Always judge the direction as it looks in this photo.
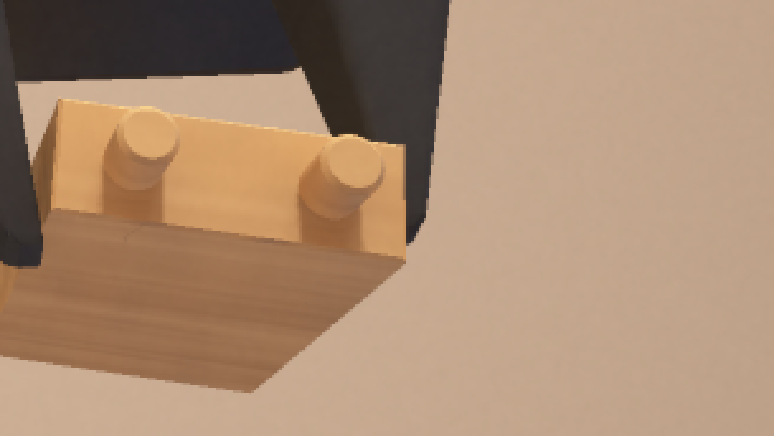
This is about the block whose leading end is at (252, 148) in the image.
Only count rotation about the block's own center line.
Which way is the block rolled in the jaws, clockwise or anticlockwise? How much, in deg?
Clockwise, 12°
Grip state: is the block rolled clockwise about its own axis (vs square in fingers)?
Yes
